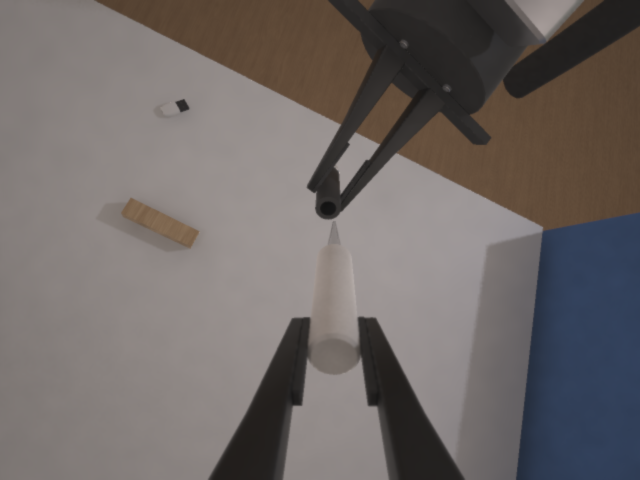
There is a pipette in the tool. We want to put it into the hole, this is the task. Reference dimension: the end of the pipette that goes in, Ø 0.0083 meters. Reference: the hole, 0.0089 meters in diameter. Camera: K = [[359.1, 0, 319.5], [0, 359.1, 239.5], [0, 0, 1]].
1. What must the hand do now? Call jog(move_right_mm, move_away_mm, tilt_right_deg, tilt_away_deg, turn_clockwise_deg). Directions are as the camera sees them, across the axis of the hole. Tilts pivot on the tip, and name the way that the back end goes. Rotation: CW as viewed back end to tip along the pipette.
jog(-3.2, -1.5, 1, 10, 0)
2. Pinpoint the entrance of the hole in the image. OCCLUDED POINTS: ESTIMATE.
[328, 208]
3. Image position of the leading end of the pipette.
[334, 222]
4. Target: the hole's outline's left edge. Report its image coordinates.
[319, 208]
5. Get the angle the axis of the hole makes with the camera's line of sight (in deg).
28.9 degrees
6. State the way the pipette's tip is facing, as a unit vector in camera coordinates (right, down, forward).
[0.04, -0.41, 0.91]
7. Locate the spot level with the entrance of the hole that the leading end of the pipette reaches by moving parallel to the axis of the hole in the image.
[334, 210]
